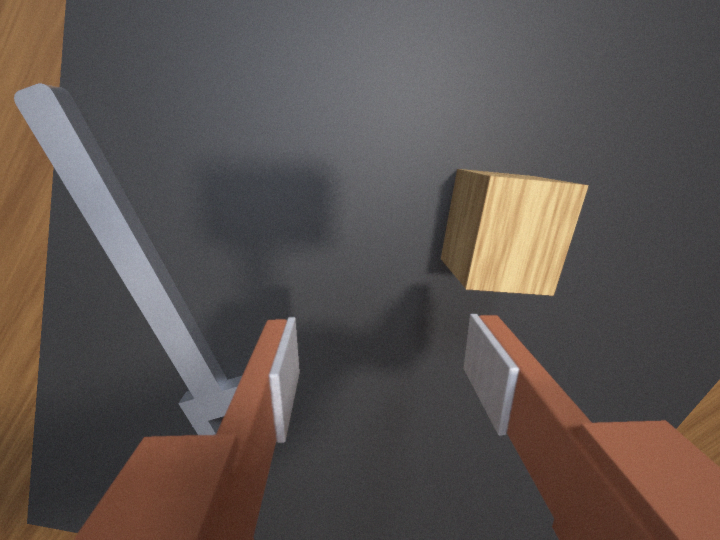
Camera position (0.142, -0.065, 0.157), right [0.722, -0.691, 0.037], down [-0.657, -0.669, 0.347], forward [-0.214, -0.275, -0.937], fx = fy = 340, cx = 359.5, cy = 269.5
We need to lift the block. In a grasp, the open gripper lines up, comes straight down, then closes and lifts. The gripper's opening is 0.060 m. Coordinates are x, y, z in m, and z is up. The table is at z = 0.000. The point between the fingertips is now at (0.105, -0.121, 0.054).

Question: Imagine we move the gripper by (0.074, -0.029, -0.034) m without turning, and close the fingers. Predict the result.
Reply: A finger hits the block on the way in.
